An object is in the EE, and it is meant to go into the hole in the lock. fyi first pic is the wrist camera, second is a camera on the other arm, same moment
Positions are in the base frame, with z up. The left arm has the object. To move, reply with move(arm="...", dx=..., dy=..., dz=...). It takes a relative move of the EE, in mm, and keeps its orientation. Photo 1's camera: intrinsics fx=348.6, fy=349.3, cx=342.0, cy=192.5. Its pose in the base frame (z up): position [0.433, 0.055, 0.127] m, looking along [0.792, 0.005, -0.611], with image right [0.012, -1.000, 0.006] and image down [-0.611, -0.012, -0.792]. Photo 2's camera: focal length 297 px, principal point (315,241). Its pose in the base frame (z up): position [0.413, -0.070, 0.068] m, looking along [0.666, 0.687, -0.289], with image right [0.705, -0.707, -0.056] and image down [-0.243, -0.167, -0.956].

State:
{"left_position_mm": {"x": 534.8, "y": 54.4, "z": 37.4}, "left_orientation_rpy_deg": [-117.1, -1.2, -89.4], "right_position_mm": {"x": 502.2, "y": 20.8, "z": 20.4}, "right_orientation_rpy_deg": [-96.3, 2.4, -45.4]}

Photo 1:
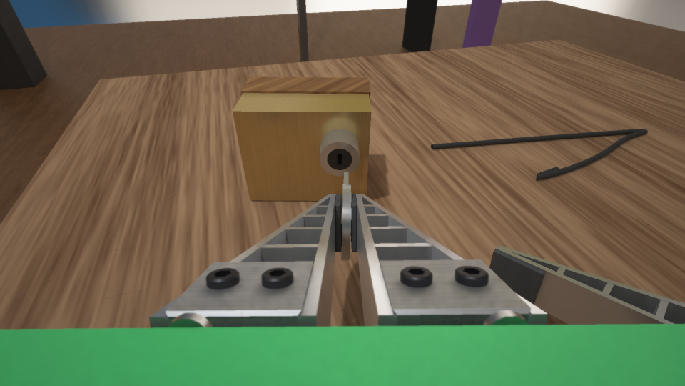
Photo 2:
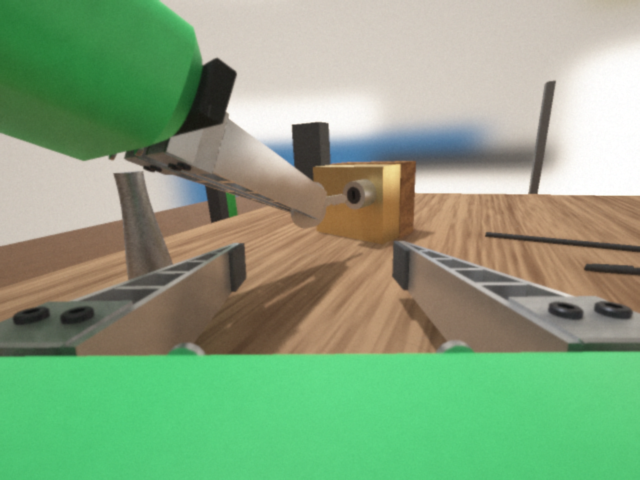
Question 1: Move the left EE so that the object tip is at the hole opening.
move(arm="left", dx=12.5, dy=3.1, dz=0.0)

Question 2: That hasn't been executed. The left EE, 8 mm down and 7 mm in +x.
move(arm="left", dx=7.0, dy=0.0, dz=-8.0)
